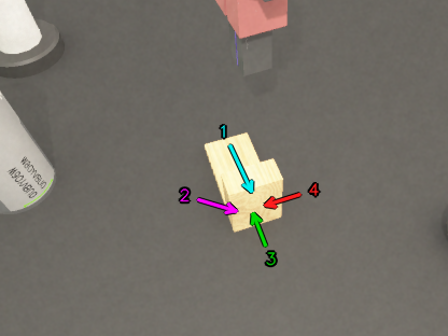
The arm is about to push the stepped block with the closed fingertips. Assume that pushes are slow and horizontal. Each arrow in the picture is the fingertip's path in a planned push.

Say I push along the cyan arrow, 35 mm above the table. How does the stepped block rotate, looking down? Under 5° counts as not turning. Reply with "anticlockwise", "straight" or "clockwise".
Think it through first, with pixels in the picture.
The push goes from (230, 145) to (251, 191).
In the picture, it goes mostly down.
The center of mass is at (246, 186). Projected to the push's height, it's at (246, 177).
The push's line passes through the center of mass.
Pushing down, through the center of mass, slides it with almost no turn.
Answer: straight
